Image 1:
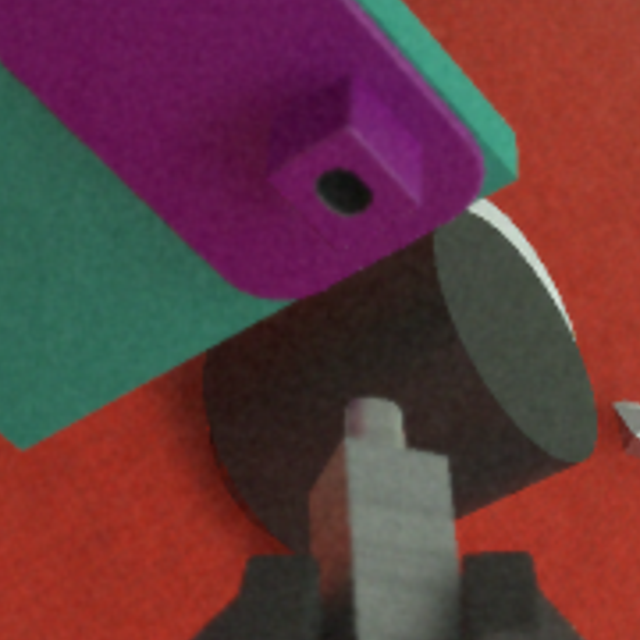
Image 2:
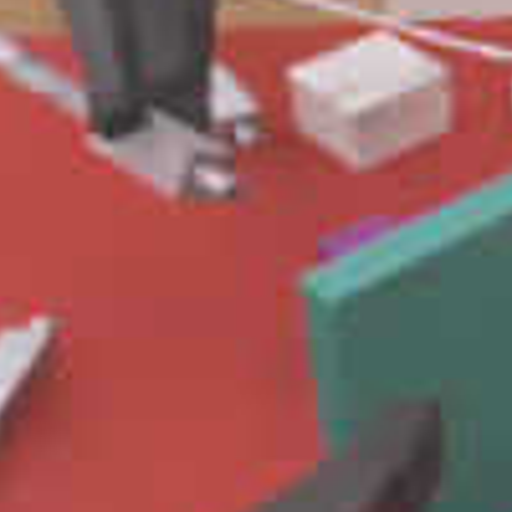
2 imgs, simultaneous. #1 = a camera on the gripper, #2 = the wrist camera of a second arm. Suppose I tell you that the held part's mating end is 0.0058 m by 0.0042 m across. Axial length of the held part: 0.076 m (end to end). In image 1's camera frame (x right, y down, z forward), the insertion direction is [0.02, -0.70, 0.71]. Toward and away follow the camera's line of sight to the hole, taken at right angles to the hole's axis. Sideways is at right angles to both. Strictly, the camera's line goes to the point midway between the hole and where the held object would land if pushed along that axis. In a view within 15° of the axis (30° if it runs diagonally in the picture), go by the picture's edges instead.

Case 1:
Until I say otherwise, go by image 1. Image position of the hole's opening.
[343, 192]

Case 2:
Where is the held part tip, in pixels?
[372, 411]

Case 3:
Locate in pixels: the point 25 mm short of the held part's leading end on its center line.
[388, 624]

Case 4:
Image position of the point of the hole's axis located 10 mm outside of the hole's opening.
[340, 251]

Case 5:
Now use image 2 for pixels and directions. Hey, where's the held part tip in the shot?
[233, 192]

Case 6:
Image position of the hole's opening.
[351, 252]

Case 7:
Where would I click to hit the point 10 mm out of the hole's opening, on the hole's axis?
[319, 226]

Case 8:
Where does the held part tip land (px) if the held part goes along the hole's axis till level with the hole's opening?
[321, 266]

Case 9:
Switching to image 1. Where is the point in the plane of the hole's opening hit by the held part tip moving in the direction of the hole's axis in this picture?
[378, 227]

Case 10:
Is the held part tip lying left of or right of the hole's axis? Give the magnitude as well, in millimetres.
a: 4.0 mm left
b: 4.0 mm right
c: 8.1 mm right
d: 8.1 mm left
b

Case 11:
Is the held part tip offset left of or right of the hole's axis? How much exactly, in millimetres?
Right, 4.0 mm

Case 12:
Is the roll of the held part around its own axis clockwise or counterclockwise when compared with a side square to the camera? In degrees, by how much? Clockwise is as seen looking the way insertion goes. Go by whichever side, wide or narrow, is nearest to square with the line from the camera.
Clockwise, 25.0 deg

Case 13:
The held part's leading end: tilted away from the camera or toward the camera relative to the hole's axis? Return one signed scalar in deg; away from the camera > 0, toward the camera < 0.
-6.3

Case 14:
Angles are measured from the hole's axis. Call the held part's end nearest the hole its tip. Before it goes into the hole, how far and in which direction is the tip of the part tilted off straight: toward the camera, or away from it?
6.3° toward the camera

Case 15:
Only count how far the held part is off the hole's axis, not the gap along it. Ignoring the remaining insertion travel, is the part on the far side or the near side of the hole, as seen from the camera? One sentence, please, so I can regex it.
It is on the far side.

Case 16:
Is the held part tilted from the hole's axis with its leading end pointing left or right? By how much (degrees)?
Left, 5.0 deg

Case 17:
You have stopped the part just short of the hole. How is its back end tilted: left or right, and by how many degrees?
Right, 5.0°

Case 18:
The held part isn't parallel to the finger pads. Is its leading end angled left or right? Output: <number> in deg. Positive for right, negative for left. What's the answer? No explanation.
-3.9

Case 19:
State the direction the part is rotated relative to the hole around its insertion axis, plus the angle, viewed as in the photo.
counterclockwise, 31.4°

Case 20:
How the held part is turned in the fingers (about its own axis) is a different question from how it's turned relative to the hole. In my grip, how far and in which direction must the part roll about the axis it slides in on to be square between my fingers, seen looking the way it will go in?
24.3° counterclockwise

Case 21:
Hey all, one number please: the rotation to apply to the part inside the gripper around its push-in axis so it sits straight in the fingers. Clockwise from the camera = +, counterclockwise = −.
-24.3°

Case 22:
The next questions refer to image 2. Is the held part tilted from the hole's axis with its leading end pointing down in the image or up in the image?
Up
